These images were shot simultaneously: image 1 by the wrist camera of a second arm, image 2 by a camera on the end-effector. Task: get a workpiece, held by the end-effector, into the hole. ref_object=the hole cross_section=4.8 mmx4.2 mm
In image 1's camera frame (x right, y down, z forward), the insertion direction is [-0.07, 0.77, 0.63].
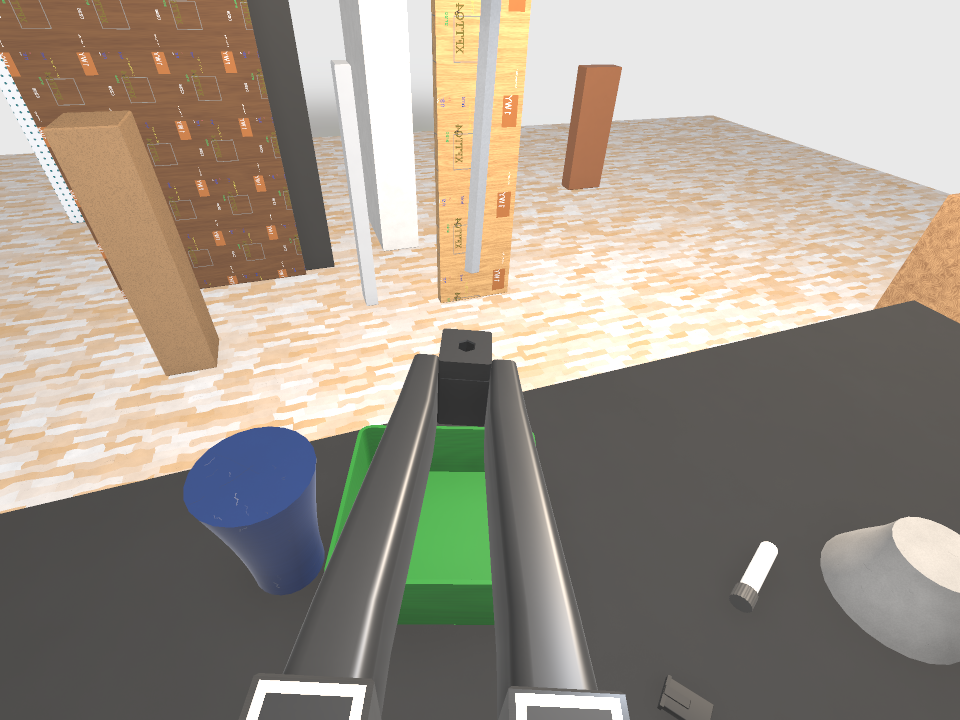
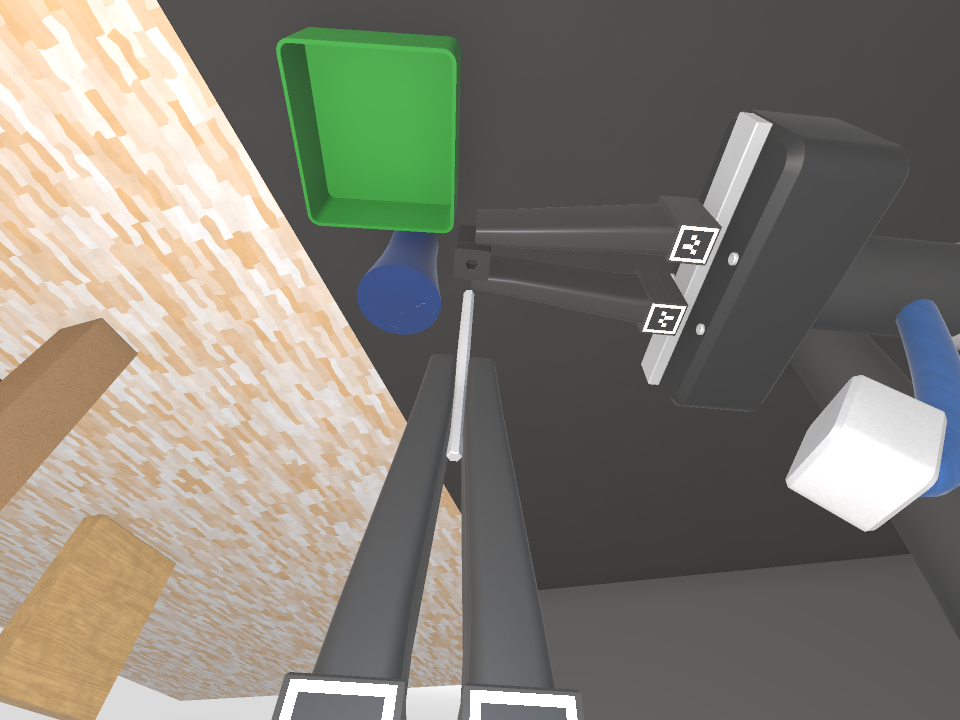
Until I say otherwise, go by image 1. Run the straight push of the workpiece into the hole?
Yes. It's lined up and straight, so slide it straight in.
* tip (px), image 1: [471, 270]
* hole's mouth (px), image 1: [466, 345]
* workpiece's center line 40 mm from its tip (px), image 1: [485, 82]
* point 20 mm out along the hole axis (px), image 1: [470, 281]
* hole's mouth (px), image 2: [471, 265]
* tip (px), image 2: [469, 293]
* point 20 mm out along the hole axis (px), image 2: [469, 289]
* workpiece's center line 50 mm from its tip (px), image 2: [461, 380]
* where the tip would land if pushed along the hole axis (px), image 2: [471, 265]
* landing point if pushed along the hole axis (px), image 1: [466, 345]
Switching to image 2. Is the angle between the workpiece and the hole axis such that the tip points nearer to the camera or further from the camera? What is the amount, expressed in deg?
further, 0.1°
